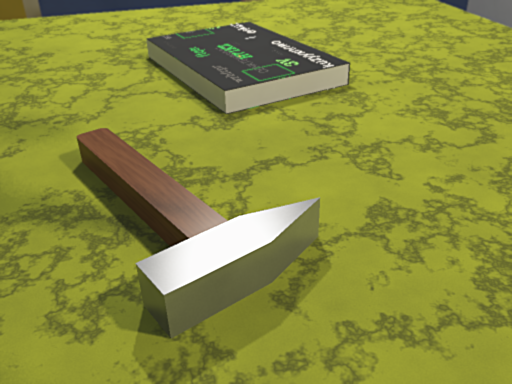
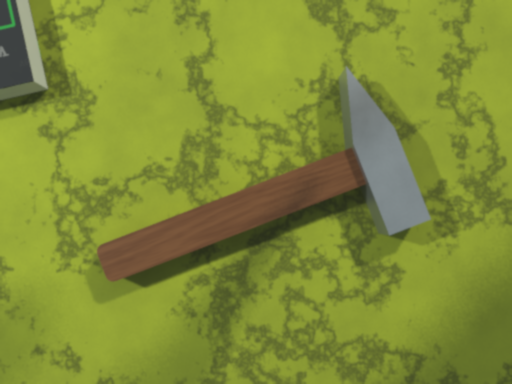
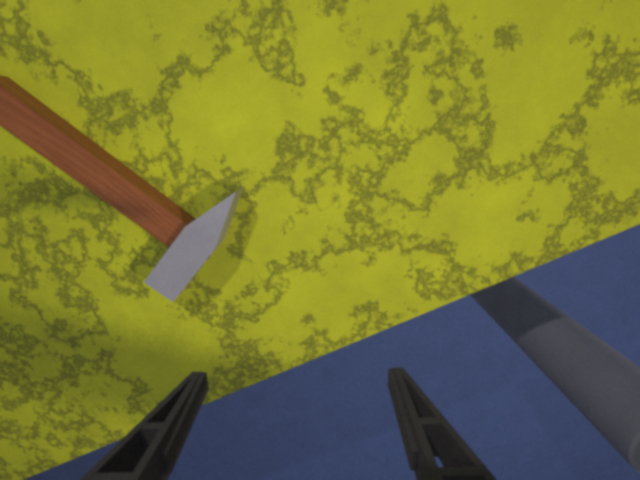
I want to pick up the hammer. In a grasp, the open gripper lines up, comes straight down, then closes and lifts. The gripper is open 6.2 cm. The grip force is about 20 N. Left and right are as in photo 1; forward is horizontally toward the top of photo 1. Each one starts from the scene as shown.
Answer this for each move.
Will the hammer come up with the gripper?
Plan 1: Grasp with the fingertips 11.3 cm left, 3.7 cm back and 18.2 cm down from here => No.
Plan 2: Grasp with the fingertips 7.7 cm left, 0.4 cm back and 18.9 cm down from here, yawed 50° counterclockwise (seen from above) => No.
